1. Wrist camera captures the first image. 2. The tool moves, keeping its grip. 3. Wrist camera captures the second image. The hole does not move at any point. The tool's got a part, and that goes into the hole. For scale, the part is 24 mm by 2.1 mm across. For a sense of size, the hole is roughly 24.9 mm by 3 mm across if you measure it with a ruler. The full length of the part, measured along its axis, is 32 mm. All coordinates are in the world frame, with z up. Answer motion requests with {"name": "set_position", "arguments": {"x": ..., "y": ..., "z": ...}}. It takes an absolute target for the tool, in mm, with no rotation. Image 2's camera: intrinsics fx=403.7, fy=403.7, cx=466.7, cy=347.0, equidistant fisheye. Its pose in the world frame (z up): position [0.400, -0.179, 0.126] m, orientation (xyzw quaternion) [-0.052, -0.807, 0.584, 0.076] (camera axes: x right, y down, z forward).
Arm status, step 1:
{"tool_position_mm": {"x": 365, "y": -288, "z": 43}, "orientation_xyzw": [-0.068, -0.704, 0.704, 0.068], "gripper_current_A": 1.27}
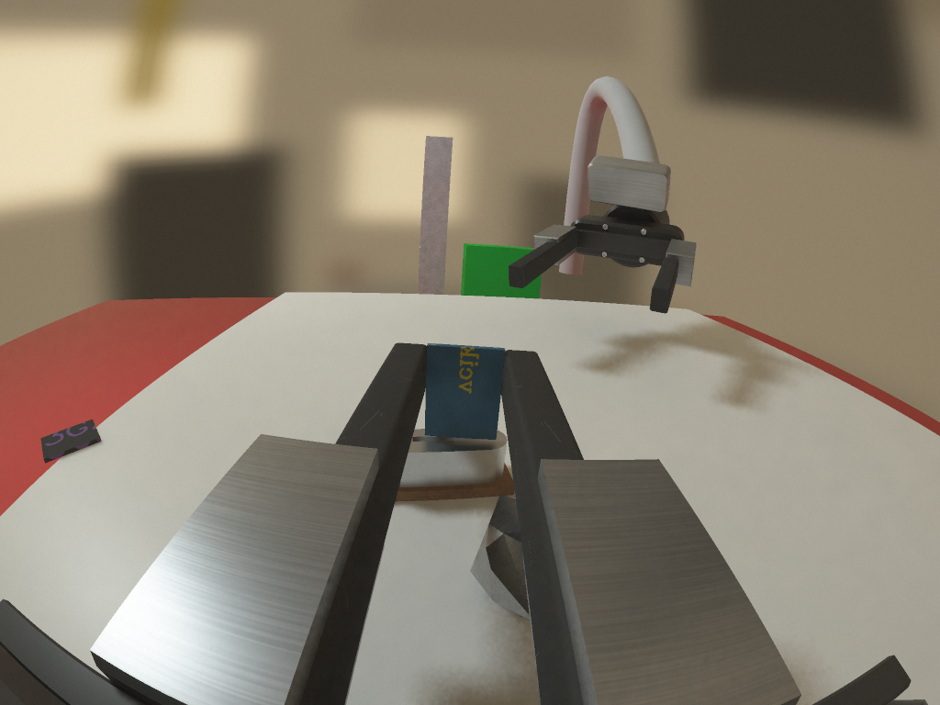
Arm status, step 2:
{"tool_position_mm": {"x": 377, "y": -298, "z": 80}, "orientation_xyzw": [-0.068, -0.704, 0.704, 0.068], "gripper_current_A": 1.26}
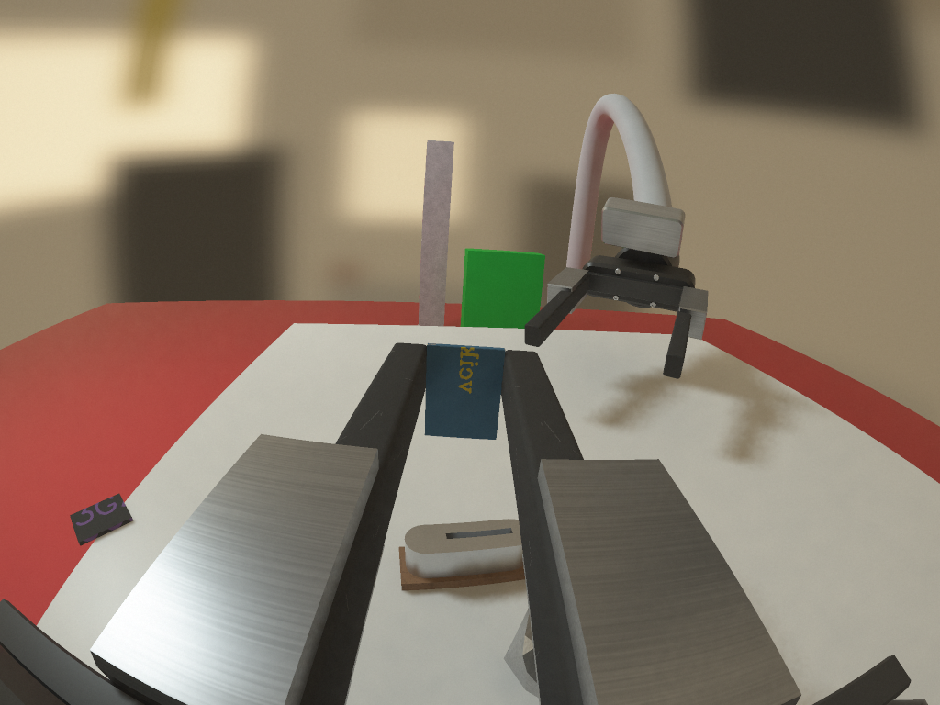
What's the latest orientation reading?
[-0.068, -0.704, 0.704, 0.068]
